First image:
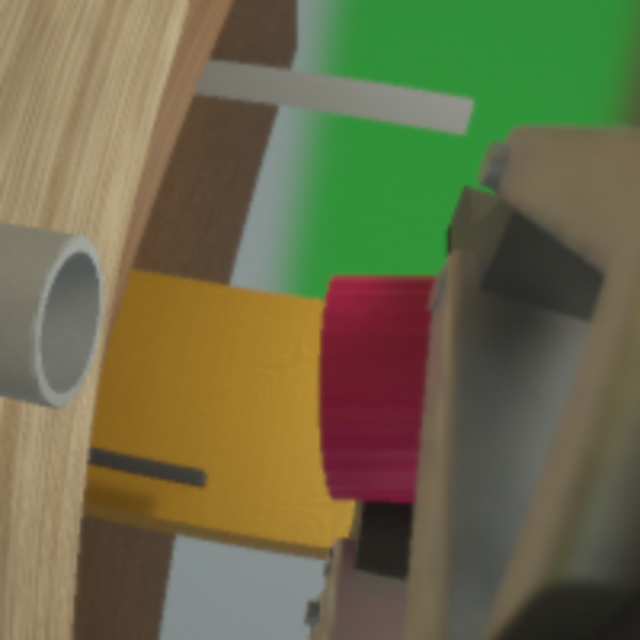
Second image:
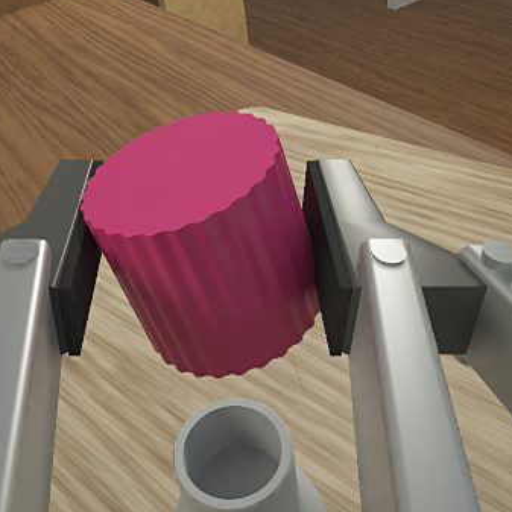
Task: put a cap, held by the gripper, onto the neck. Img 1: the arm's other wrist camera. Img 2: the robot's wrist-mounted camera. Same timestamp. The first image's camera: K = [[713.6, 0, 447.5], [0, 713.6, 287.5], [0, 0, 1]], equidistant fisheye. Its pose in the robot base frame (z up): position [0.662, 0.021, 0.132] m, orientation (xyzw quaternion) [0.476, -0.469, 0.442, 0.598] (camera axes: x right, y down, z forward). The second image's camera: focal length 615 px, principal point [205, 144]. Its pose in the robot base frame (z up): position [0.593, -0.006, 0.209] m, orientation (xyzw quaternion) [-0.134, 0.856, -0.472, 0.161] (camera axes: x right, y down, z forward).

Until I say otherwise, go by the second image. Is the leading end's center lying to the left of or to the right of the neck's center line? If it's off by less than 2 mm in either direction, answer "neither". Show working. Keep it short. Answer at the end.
Leading end at [234, 300], neck at [231, 449]
Gap along the axis ≈ 39.1 mm
Pushed straight on, it lands at [257, 435]
Its miss has a component of 28.1 px right
Scale that way ≈ 4.8 px/mm
Offset = 28.1 / 4.8 = 5.9 mm
Final answer: Right
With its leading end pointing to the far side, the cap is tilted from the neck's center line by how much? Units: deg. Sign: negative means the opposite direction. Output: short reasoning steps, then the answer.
If it were straight, the cap would be seen about 45° from end-on
It's seen about 48° from end-on
Its back end leans 48 - 45 = 3° to the far side, so its leading end points to the near side
Final answer: -3
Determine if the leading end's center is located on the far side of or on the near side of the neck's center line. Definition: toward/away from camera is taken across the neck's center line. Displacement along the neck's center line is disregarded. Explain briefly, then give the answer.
The second image: leading end at [234, 300], neck at [231, 449]
The first image: leading end at [335, 387], neck at [72, 322]
Let g be the gap along the axis, d the offset away from the second image's camera, and s the offset to the right in the second image
s ≈ 5.9 mm
In the second image it looks 23.0 mm out along the axis: 0.55 g + 0.83 d - 0.03 s = 23.0
In the first image it looks 38.1 mm out along the axis: 0.92 g + 0.28 d + 0.28 s = 38.1
Solving: g = 39.0 mm, d = 2.1 mm
Final answer: Far side
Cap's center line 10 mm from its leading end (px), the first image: [404, 388]
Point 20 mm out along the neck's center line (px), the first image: [201, 346]
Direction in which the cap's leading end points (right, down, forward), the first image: [-1.00, 0.00, -0.03]
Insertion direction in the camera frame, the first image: [-0.98, -0.16, -0.11]
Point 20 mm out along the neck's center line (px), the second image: [218, 386]
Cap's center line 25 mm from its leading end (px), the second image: [187, 189]
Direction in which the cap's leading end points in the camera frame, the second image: [0.32, 0.82, 0.47]
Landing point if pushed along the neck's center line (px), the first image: [82, 343]
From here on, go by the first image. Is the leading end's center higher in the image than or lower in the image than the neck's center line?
Lower
